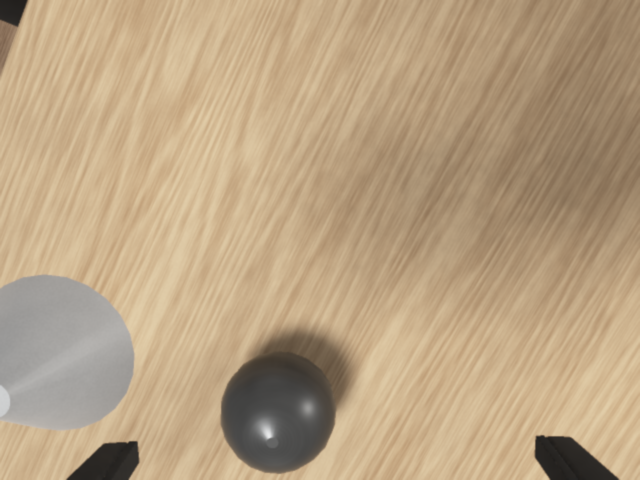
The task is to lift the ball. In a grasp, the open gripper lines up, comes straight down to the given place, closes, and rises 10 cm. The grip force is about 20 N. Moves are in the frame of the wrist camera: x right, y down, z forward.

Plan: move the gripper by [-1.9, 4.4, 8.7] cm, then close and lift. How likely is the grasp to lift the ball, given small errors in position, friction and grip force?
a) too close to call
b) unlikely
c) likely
b

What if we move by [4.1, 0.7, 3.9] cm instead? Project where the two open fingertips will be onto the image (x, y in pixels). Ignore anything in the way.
[336, 418] and [623, 413]

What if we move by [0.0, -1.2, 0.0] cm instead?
[137, 392] and [532, 386]
